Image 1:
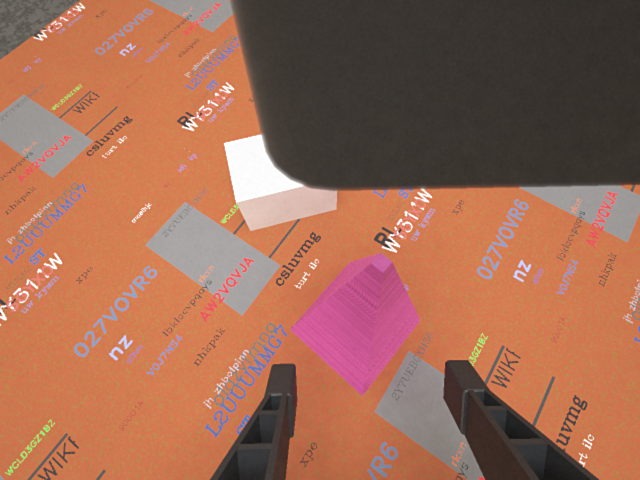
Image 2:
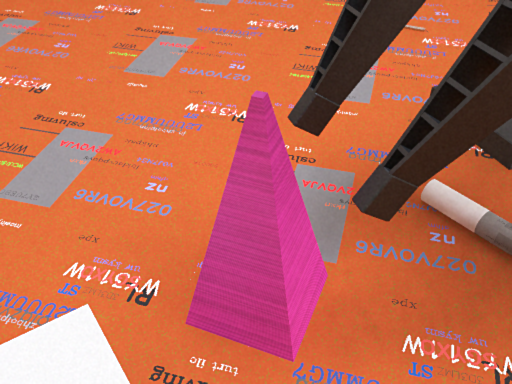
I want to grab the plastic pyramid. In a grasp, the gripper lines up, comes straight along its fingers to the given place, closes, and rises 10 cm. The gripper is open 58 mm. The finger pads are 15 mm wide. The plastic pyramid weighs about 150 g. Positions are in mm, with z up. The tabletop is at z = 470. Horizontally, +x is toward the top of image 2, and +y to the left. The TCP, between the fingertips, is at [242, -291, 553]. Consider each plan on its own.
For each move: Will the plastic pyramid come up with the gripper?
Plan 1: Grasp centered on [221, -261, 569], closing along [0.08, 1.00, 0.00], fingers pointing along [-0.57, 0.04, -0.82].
Yes
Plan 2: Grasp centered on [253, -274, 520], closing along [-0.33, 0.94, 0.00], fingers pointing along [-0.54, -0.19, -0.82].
No
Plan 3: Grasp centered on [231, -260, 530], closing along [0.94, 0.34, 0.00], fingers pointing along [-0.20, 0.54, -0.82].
Yes
